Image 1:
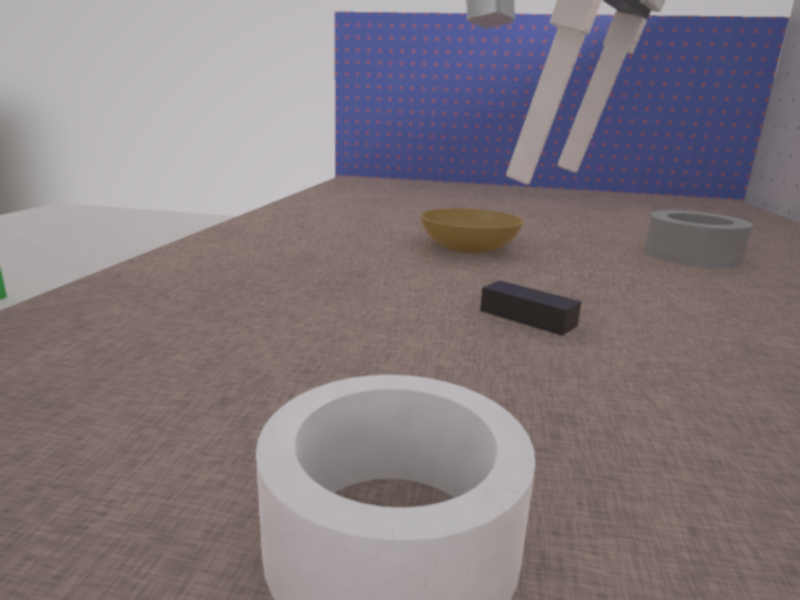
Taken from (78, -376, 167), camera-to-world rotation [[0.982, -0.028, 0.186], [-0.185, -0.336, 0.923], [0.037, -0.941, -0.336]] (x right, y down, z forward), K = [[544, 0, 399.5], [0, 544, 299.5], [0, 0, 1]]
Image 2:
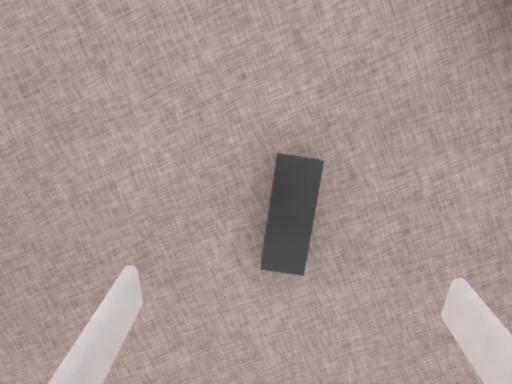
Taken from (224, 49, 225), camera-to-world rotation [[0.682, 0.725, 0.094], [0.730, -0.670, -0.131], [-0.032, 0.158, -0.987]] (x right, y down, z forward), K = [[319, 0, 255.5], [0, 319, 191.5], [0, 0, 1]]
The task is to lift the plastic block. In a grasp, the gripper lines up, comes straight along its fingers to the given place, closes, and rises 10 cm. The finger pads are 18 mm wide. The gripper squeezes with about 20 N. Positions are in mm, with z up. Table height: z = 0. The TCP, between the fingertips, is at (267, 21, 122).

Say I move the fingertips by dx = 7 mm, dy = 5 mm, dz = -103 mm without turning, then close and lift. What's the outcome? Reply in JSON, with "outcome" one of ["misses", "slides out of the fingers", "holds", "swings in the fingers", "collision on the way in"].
{"outcome": "holds"}

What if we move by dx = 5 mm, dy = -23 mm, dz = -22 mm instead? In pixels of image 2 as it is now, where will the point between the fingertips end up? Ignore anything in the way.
(254, 307)

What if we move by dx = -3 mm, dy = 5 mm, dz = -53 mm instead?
(286, 230)

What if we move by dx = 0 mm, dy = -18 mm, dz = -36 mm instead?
(255, 279)

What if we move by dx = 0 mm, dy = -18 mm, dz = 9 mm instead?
(250, 339)
